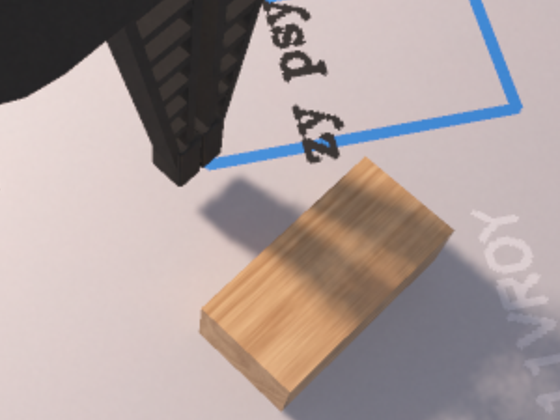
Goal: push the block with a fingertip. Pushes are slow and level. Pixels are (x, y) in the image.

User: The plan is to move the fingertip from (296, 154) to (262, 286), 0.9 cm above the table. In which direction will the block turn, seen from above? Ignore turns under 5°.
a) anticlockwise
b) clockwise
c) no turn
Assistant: a
